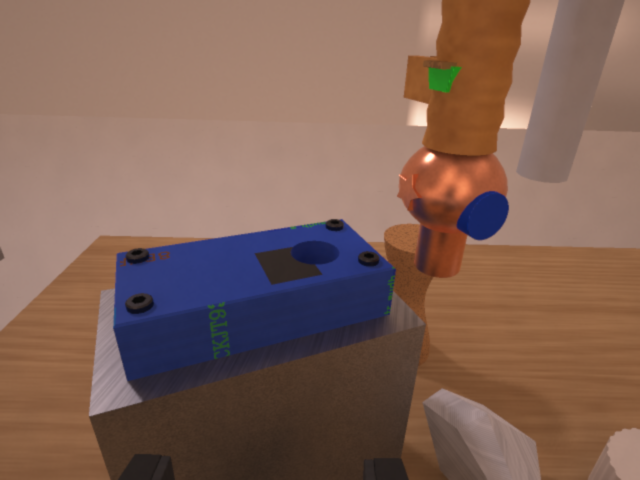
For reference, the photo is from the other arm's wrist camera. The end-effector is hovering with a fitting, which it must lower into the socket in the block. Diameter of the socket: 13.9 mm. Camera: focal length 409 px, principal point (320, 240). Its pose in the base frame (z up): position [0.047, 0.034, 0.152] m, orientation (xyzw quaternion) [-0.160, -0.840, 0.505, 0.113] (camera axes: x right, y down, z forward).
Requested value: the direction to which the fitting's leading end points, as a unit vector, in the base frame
[0.00, 0.01, -1.00]
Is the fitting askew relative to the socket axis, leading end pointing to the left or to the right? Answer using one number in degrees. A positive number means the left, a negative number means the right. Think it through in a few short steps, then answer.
Leading end at (436, 266)
50 mm back along its center line: (472, 66)
If it were straight, that would be at (473, 67)
The difference has a component of 0.7 px to the left
At about 4.82 px/mm, that's 0.7 / 4.82 = 0.1 mm
Its top leans asin(0.1 / 50) = 0° that way
Answer: 0
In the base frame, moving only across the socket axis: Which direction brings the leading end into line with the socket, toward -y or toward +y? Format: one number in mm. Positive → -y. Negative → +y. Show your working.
Move to the right ≈ -33.7 mm, along [-0.85, 0.53, 0.00]
Move away from the viewer ≈ 1.1 mm, along [-0.53, -0.85, 0.00]
y: -33.7 × 0.53 + 1.1 × -0.85 = -18.8 mm
Answer: 18.8
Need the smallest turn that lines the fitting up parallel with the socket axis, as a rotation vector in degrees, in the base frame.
[-1, 0, 0]
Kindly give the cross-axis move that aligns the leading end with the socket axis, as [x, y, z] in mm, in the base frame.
[28.0, -18.8, 0.0]
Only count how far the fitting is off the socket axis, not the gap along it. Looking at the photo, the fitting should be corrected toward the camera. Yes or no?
No
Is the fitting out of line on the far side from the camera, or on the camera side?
On the camera side, 1.1 mm.
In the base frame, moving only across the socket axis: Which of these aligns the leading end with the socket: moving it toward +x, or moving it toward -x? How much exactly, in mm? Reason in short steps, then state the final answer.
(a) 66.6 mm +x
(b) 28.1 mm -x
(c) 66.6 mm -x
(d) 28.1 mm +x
Move to the right ≈ -33.7 mm, along [-0.85, 0.53, 0.00]
Move away from the viewer ≈ 1.1 mm, along [-0.53, -0.85, 0.00]
x: -33.7 × -0.85 + 1.1 × -0.53 = 28.1 mm
Answer: d
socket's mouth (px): (315, 252)
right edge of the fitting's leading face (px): (458, 268)
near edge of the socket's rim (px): (310, 264)
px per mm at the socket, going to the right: 3.5
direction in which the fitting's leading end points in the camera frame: [-0.03, 0.89, 0.46]
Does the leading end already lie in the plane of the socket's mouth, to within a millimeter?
yes
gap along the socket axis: 0.2 mm
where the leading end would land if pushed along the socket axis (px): (436, 267)
